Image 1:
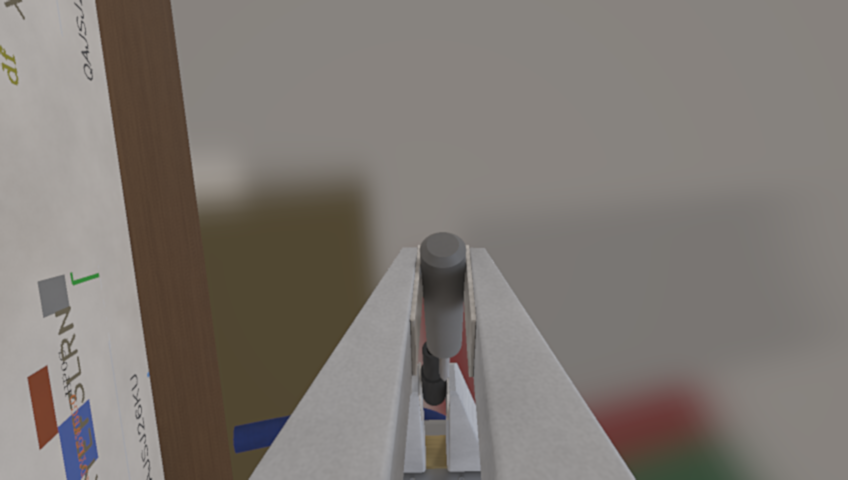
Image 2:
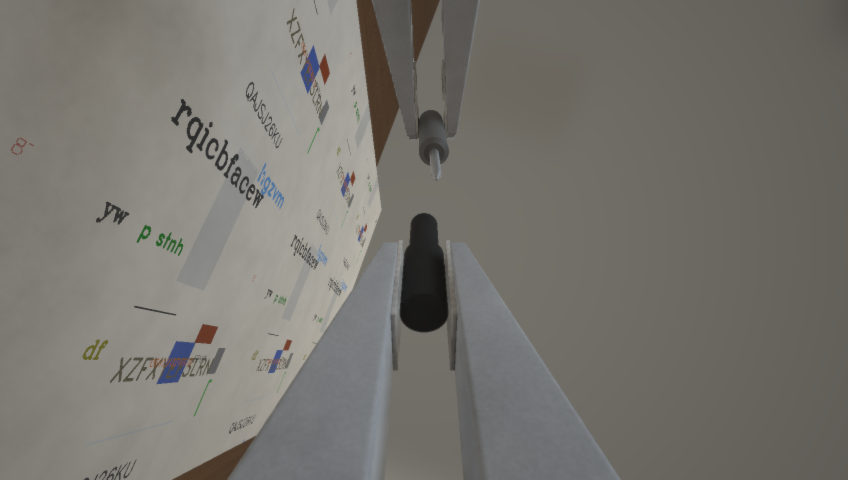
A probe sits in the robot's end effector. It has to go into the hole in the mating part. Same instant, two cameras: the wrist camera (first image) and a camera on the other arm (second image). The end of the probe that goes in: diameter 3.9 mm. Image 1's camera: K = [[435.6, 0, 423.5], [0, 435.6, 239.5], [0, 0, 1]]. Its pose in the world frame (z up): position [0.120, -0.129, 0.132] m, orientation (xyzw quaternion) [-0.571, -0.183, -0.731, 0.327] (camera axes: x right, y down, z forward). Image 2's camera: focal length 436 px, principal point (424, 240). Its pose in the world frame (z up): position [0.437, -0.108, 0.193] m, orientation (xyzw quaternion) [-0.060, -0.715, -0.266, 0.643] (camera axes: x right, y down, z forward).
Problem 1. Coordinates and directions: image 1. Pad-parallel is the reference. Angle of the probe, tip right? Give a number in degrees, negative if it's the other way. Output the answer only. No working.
+1

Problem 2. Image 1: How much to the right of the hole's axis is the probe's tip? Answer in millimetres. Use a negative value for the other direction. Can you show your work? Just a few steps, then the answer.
Tip at (444, 380), hole at (432, 348)
Gap along the axis ≈ 2.9 mm
Pushed straight in, it lands at (444, 383)
Its miss has a component of 11.4 px right
Scale that way ≈ 2.29 px/mm
Offset = 11.4 / 2.29 = 5.0 mm
Answer: +5.0

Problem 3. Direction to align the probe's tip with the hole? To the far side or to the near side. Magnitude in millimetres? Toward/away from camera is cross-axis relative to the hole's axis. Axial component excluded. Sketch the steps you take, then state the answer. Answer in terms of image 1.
Image 1: tip at (444, 380), hole at (432, 348)
Image 2: tip at (436, 179), hole at (424, 224)
Let g be the gap along the axis, d the offset away from image 1's camera, and s the offset to the right in image 1
s ≈ 5.0 mm
In image 1 it looks -13.1 mm out along the axis: 0.46 g + 0.89 d - 0.02 s = -13.1
In image 2 it looks 15.8 mm out along the axis: 0.44 g - 0.9 d + 0.02 s = 15.8
Solving: g = 2.8 mm, d = -16.1 mm
Answer: Far side, 16.1 mm

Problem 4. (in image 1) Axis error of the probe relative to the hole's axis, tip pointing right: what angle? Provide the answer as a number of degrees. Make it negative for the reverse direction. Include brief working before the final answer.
Tip at (444, 380)
50 mm back along its center line: (443, 318)
If it were straight, that would be at (445, 318)
The difference has a component of 1.7 px left
At about 3.0 px/mm, that's 1.7 / 3.0 = 0.6 mm
Its back end leans asin(0.6 / 50) = 1° that way, so its tip points right
Answer: +1

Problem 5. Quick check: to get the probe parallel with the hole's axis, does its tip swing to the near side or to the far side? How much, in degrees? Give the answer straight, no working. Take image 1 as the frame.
0 deg

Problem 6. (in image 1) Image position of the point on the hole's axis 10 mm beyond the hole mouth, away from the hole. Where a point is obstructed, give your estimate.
(432, 337)

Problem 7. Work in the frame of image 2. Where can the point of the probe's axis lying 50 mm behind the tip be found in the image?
(432, 140)

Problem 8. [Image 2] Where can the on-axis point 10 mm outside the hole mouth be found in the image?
(424, 213)

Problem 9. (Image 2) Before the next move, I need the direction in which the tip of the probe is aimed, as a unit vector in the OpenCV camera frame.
[0.01, 0.48, -0.88]

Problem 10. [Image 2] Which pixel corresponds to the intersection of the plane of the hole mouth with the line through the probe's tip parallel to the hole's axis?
(437, 182)
